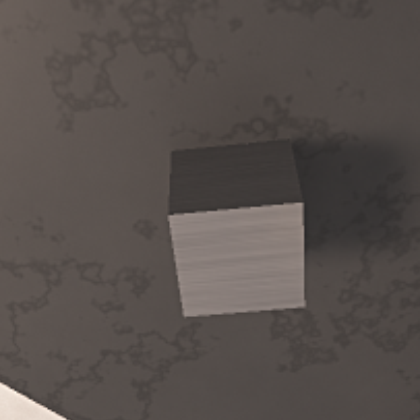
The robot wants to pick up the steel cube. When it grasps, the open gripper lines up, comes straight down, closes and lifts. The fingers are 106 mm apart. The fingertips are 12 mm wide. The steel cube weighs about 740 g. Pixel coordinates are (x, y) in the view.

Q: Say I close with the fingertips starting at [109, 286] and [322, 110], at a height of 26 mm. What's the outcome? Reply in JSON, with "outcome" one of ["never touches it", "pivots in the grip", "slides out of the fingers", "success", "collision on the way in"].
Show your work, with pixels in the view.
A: Way in: clear.
The fingers overlap it by 19 mm from their tips.
They meet a corner or a slope.
That's too steep for friction to hold.
Answer: {"outcome": "slides out of the fingers"}
